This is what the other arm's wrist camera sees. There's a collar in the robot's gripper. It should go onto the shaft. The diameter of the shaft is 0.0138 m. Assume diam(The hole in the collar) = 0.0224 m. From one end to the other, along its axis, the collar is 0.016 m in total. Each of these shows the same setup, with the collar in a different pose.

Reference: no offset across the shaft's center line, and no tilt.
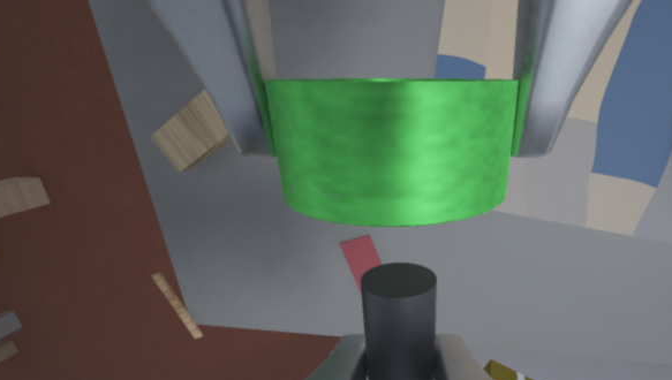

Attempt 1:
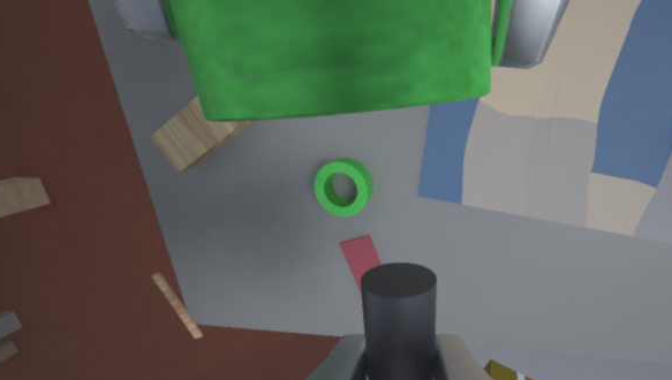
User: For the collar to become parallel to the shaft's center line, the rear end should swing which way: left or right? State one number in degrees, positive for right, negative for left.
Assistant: +4
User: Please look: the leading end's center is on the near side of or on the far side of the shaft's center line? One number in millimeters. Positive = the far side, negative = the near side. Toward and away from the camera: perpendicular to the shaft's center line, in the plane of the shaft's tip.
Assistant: -7
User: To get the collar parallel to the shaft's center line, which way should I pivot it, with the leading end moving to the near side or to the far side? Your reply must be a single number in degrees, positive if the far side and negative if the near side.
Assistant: +1
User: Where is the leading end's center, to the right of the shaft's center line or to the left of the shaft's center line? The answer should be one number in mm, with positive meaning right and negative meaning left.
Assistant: -6
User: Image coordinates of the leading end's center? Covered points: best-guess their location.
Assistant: [353, 104]

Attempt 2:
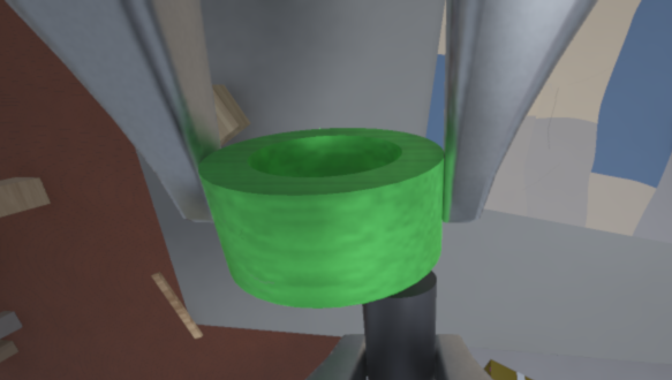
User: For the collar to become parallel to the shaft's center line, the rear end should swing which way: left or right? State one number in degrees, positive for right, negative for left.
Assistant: +1
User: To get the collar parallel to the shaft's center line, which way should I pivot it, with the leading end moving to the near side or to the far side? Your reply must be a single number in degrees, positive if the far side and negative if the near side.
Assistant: -5
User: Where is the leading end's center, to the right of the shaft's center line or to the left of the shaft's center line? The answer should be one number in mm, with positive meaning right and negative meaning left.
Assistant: -10
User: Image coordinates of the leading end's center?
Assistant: [339, 247]
